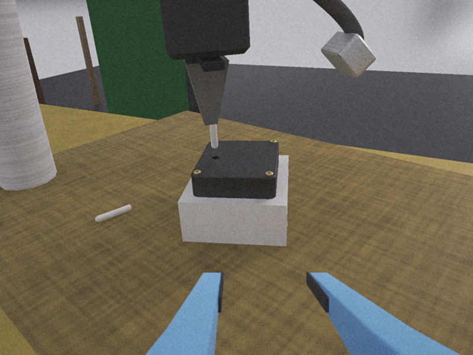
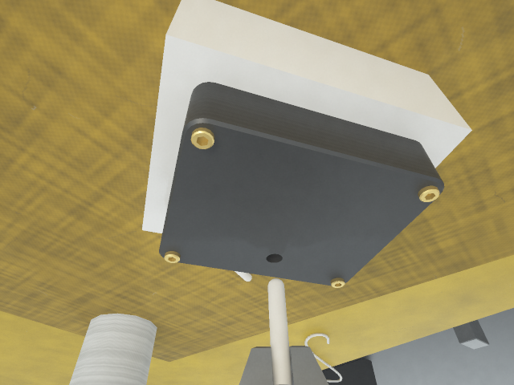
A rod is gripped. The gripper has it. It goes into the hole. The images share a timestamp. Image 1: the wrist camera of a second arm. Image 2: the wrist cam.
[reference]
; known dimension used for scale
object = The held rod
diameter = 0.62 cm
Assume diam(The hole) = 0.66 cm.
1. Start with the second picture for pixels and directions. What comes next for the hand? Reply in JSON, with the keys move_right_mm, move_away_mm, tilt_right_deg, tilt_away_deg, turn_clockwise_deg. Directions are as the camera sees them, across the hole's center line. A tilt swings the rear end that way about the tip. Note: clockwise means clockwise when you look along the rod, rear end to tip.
{"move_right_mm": 0.0, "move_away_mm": 0.0, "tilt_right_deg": 0, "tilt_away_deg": -1, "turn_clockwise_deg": 0}

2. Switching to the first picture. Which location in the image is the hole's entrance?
[215, 157]

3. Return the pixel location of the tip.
[214, 148]

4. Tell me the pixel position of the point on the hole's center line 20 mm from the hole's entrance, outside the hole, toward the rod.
[214, 136]

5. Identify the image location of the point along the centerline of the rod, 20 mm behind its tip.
[213, 126]

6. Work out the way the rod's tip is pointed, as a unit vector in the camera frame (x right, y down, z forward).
[0.06, 0.89, 0.45]

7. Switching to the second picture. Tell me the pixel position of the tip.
[275, 279]

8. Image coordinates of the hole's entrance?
[274, 258]

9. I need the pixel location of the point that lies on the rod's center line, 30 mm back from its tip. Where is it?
[281, 366]

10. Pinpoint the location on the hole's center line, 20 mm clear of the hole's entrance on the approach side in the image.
[277, 306]

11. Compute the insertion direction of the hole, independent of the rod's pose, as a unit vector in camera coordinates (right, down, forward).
[-0.01, -0.73, 0.69]

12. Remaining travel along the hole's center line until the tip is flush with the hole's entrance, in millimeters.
9.2 mm

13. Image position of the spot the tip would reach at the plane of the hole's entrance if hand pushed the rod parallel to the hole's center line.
[274, 258]

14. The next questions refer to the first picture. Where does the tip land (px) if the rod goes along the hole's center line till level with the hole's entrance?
[215, 157]
